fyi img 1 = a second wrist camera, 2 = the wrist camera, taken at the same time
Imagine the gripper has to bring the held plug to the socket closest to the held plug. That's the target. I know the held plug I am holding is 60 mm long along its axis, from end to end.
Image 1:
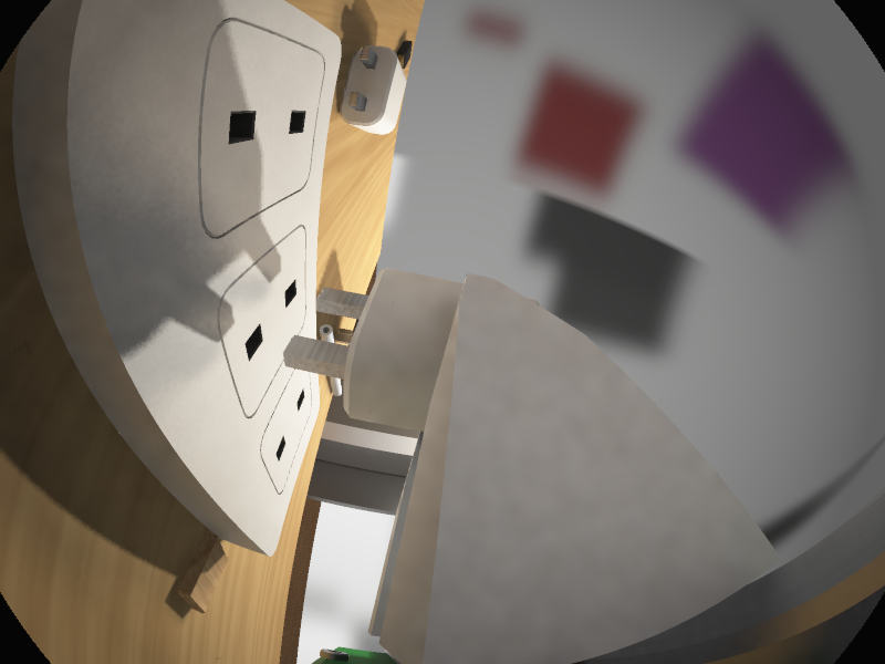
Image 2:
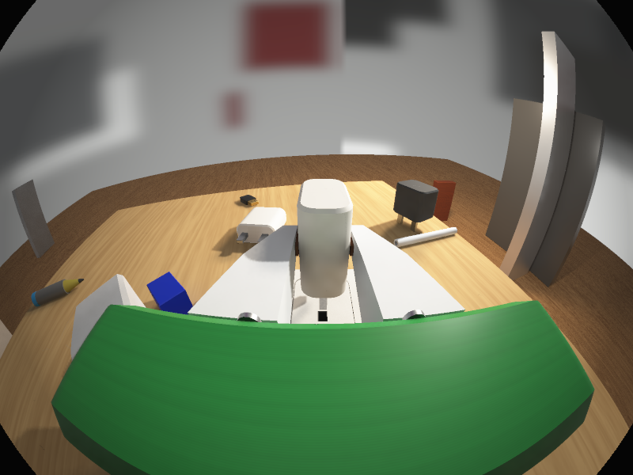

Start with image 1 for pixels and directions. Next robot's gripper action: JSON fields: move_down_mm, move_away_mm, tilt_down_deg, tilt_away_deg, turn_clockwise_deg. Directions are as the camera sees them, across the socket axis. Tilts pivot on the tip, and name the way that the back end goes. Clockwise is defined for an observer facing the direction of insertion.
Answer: {"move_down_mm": 0.0, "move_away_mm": 0.0, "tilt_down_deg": 0, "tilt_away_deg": 0, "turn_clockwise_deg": 0}
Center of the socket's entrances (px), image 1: [274, 315]
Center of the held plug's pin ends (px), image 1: [305, 321]
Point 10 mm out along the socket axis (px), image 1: [309, 322]
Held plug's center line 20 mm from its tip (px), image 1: [383, 337]
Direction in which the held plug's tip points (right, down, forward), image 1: [-0.98, -0.19, -0.11]
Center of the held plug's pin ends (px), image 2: [322, 292]
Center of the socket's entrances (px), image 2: [322, 302]
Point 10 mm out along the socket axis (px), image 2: [322, 290]
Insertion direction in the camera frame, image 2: [0.00, 0.86, 0.51]
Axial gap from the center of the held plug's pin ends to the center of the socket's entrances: 9 mm
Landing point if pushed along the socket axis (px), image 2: [322, 302]
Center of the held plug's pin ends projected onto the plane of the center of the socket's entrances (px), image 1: [274, 315]
